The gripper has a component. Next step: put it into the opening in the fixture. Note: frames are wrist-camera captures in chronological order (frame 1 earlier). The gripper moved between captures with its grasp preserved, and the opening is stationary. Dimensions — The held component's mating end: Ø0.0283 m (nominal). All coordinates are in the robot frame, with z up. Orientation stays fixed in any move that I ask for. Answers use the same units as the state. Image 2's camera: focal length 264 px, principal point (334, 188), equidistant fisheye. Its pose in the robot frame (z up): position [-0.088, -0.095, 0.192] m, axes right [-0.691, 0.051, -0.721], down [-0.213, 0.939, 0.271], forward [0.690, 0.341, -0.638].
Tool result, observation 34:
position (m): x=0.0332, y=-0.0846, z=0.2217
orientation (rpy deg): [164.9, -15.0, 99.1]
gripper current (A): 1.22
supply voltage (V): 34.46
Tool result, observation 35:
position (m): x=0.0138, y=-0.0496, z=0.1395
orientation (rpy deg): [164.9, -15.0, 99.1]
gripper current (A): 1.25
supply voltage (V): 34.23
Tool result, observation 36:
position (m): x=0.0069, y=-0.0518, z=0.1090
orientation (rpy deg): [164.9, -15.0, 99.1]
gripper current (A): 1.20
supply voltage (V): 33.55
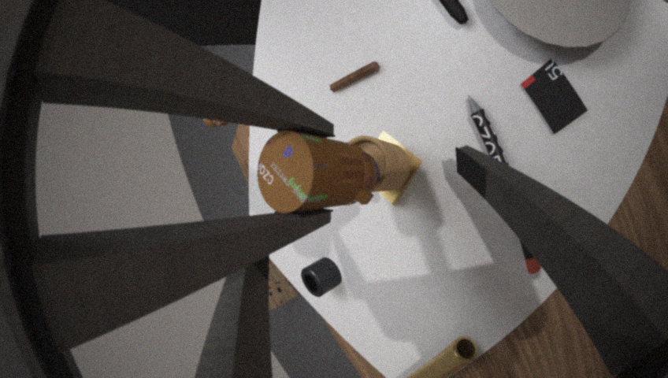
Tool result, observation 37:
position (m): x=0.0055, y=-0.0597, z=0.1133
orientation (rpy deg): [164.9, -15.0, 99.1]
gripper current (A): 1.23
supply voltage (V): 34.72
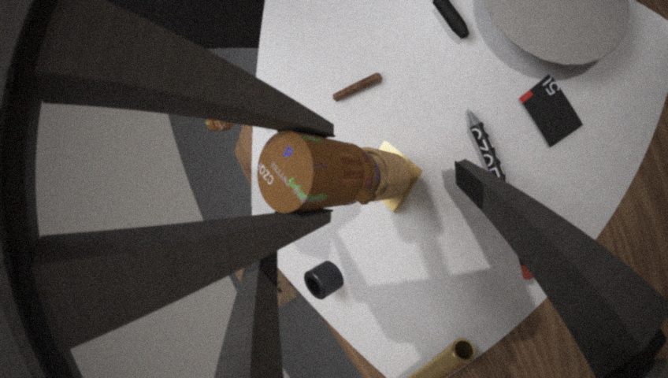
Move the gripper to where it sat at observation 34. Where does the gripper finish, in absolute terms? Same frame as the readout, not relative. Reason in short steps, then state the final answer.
Now at x=0.0055, y=-0.0597, z=0.1133
Move by x=0.0277, y=-0.0249, z=0.1084
x: 0.0055 + 0.0277 = 0.0332
y: -0.0597 - 0.0249 = -0.0846
z: 0.1133 + 0.1084 = 0.2217
Final answer: x=0.0332, y=-0.0846, z=0.2217
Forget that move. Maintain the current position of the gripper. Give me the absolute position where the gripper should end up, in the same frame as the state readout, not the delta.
x=0.0055, y=-0.0597, z=0.1133
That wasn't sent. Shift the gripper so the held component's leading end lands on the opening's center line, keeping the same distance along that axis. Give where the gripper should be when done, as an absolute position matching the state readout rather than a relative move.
x=0.0054, y=-0.0598, z=0.1132
